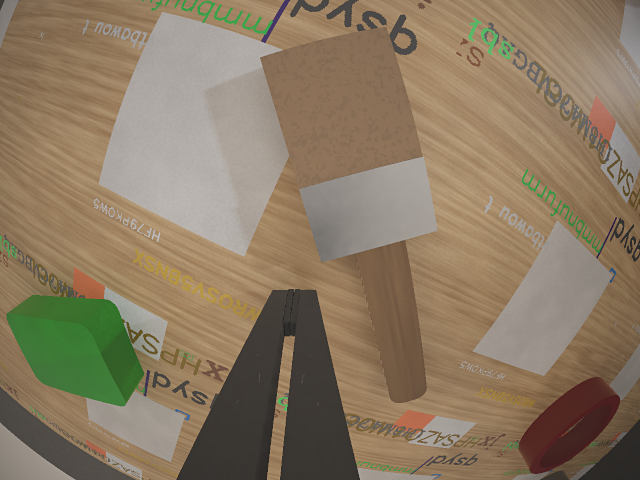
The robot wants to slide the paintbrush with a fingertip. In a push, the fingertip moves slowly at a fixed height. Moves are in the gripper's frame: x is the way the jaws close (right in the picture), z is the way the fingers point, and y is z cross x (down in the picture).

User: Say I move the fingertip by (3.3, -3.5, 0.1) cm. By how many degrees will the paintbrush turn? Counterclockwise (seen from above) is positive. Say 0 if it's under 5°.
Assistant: 0

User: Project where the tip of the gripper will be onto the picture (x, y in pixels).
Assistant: (382, 204)
